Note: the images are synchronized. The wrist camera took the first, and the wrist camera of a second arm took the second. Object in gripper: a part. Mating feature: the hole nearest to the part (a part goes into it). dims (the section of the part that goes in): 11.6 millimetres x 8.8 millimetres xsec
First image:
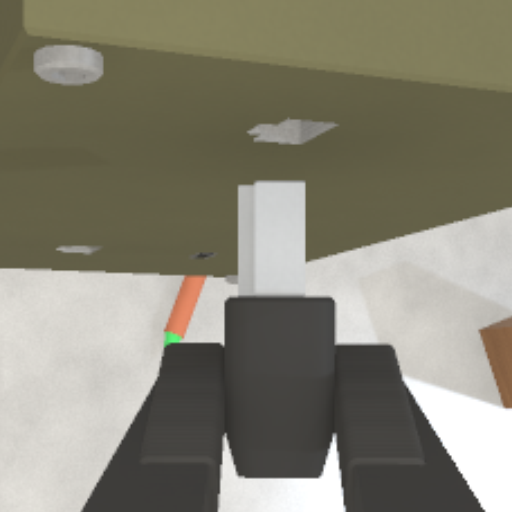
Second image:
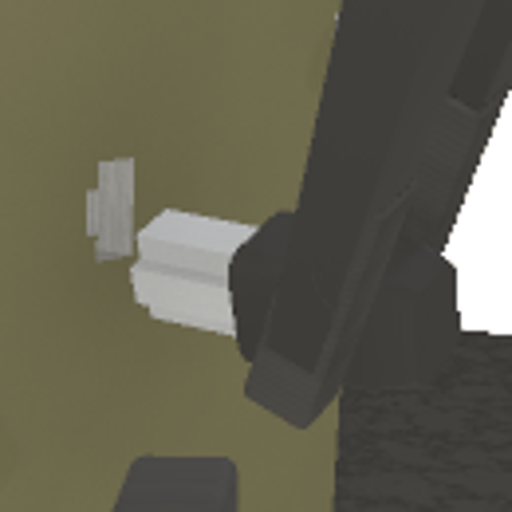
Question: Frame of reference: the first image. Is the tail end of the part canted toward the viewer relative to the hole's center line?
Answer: No
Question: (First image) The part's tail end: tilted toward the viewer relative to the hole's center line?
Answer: No
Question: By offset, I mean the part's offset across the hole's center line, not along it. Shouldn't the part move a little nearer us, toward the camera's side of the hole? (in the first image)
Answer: Yes
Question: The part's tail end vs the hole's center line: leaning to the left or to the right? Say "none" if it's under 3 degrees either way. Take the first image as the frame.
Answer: none
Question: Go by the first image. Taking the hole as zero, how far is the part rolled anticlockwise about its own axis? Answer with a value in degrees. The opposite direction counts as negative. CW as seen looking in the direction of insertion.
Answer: 22
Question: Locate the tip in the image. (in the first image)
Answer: [279, 187]
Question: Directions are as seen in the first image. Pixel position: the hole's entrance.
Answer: [294, 132]
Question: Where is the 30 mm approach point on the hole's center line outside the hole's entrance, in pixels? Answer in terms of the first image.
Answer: [294, 363]
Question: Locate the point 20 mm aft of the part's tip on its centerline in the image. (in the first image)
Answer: [279, 335]
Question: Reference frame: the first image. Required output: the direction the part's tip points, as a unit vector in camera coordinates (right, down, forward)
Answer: [0.00, -1.00, 0.01]
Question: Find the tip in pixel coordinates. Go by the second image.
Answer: [157, 262]
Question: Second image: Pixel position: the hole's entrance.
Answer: [115, 209]
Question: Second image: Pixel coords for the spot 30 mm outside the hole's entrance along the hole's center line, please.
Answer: [327, 242]
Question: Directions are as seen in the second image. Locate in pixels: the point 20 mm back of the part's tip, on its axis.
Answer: [298, 293]
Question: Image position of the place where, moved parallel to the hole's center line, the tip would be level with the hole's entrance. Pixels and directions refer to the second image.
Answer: [116, 256]
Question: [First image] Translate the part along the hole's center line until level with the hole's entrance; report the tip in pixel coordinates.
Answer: [279, 142]
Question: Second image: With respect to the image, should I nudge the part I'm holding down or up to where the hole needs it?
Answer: up
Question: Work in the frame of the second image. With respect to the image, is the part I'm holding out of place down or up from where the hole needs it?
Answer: down
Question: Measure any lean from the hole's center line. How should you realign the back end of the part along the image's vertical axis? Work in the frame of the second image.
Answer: Tilt it up
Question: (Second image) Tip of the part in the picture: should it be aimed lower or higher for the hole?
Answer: lower
